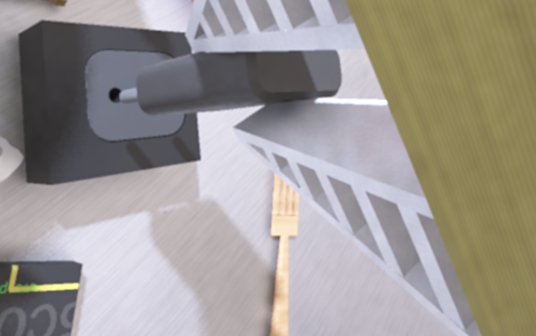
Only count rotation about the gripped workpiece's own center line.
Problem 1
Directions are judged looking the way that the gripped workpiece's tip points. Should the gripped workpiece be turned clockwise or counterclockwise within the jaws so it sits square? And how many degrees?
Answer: counterclockwise, 28°

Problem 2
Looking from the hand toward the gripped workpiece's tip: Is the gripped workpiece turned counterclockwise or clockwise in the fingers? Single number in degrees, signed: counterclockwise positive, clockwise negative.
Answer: -28

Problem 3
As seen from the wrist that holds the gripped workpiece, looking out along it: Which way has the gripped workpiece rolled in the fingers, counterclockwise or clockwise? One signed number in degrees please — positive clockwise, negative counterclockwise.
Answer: 28

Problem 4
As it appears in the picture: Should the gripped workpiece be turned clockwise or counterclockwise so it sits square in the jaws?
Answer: counterclockwise
